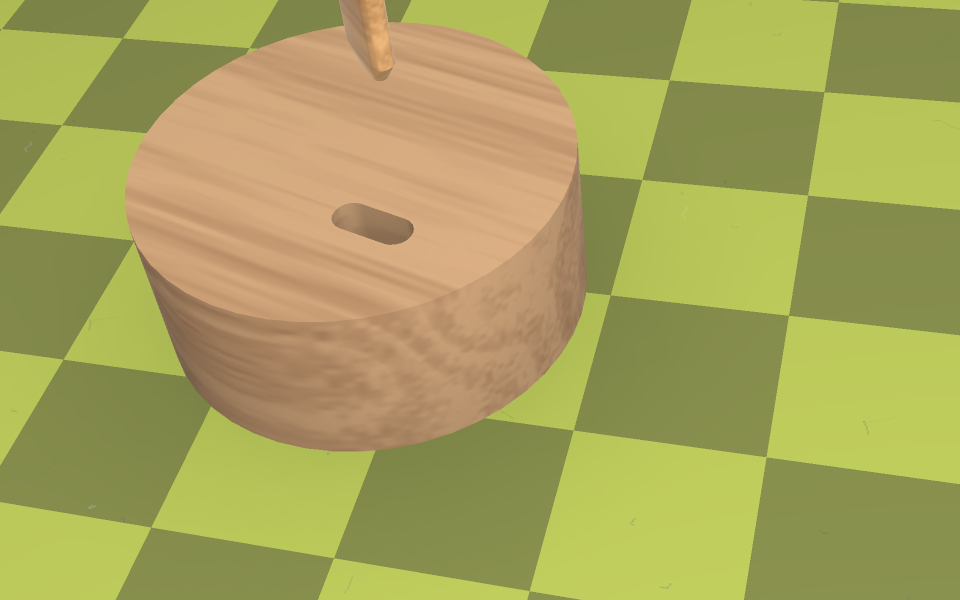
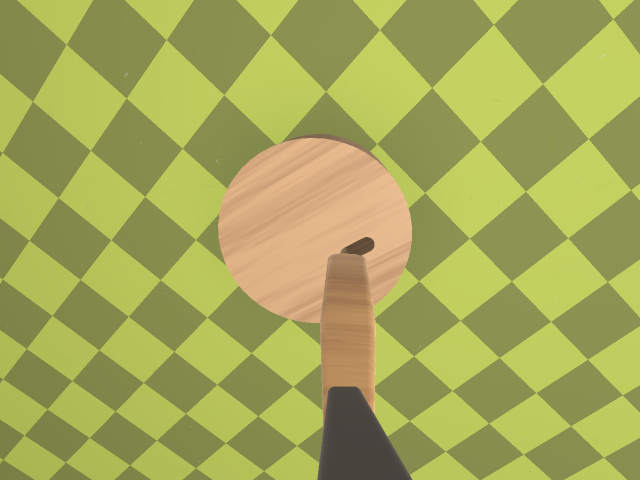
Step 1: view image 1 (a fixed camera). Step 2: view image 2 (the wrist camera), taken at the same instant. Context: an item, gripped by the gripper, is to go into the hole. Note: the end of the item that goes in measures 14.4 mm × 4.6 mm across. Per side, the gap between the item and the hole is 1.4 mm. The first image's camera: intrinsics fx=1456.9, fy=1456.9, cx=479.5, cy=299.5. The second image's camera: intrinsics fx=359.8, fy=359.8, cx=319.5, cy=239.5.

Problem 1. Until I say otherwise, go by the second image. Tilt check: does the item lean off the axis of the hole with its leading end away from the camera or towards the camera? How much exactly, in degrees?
0°
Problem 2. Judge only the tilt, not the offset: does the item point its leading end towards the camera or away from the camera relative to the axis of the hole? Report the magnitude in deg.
0°
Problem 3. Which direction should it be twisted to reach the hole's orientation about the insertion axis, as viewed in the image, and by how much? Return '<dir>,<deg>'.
counterclockwise,32
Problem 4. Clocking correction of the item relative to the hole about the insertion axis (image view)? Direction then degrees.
CCW 32 deg
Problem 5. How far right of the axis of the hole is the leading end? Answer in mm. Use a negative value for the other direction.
-4.3
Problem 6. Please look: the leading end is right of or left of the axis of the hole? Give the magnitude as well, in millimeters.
Left, 4.3 mm
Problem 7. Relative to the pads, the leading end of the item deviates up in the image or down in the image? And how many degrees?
0°
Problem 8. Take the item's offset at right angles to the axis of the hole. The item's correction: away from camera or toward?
Away from the camera.
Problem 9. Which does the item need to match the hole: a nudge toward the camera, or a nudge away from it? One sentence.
It needs a nudge away from the camera.
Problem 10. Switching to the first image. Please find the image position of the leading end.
x=374, y=67
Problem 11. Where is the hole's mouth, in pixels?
x=372, y=223
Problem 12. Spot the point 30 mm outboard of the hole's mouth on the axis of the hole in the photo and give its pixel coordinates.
x=345, y=95
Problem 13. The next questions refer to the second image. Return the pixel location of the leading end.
x=347, y=257
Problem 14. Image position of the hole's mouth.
x=357, y=249
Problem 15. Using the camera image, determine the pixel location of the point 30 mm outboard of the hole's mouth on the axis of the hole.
x=359, y=276
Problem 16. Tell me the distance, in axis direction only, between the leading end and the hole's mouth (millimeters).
29.5 mm
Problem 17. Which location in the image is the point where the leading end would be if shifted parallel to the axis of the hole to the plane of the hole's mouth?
x=347, y=233
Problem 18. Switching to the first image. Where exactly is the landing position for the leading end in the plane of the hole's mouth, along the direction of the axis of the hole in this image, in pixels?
x=397, y=193
